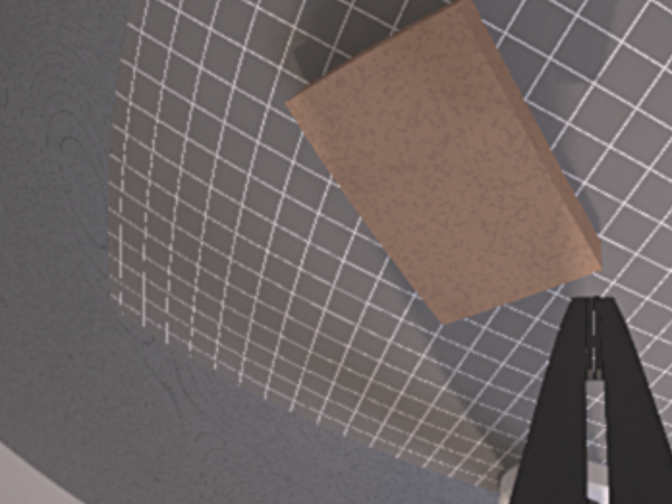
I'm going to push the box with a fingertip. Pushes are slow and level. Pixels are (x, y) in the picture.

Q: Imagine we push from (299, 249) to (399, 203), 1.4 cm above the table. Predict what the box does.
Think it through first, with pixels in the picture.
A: In the picture, it goes mostly right.
The center of mass is at (449, 177). Projected to the push's height, it's at (447, 182).
The push's line passes through the center of mass.
Pushing right, through the center of mass, slides it with almost no turn.
Answer: It slides along with almost no turn.
